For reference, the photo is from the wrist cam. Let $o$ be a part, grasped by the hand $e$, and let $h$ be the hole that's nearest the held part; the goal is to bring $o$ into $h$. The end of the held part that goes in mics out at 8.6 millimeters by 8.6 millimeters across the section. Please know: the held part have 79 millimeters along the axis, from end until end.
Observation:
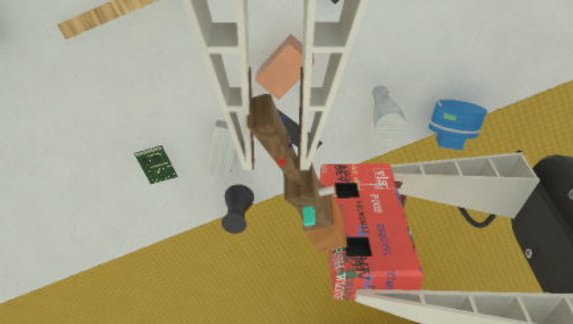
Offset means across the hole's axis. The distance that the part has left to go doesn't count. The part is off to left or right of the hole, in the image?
Left
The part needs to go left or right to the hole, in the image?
Right
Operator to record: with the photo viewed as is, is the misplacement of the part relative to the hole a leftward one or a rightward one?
Leftward
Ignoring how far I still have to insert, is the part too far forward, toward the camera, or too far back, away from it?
It's too far forward.
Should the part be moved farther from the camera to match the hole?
Yes
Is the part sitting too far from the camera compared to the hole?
No
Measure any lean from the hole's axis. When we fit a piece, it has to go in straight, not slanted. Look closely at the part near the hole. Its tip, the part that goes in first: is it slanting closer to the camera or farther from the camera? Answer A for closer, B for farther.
B
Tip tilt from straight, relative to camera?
17° away from the camera.
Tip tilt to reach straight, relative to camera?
17° toward the camera.
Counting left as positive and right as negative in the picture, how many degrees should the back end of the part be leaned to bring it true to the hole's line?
-17°
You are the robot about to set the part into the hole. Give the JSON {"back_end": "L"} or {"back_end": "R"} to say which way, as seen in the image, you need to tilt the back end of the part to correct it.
{"back_end": "R"}
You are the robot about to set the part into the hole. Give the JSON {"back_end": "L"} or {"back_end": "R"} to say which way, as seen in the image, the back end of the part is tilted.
{"back_end": "L"}
